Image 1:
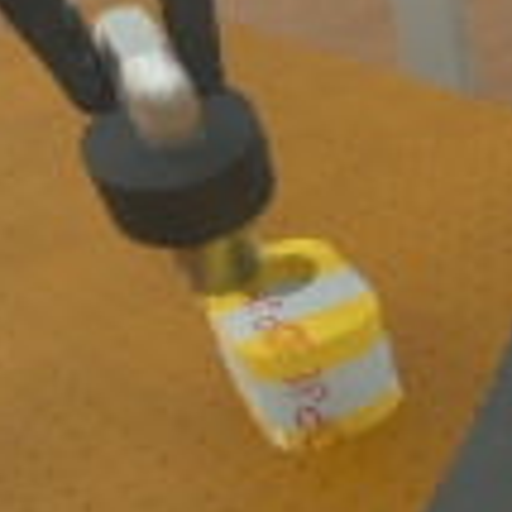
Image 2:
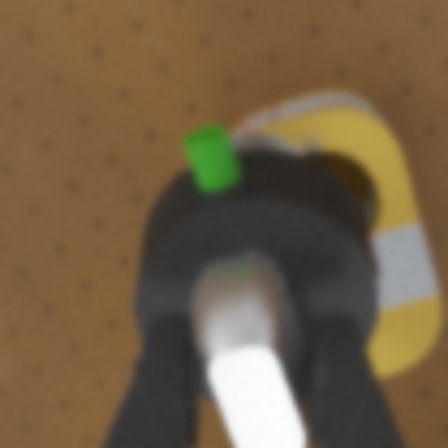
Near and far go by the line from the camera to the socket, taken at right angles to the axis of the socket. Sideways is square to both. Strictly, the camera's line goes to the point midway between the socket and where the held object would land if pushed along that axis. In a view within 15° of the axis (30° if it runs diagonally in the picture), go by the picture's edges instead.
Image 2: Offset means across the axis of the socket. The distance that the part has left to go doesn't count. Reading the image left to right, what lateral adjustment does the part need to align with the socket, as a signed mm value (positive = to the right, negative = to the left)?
+12.5 mm
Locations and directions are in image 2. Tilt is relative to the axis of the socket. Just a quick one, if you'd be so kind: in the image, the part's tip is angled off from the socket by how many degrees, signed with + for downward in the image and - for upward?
-15°
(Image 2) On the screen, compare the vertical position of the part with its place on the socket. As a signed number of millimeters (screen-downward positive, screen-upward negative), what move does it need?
+5.2 mm
